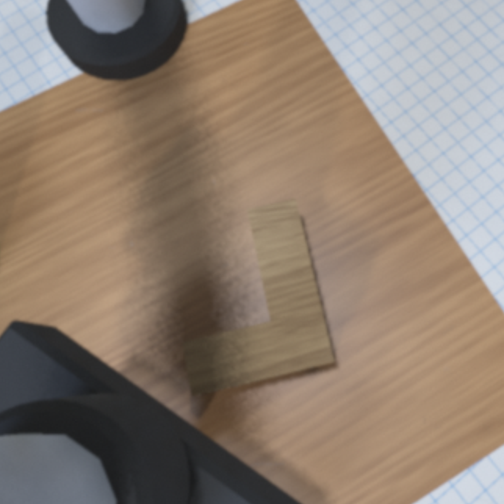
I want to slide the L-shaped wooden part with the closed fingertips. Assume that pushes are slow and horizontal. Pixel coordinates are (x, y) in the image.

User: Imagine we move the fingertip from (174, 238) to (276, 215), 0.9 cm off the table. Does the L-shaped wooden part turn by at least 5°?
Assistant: Yes
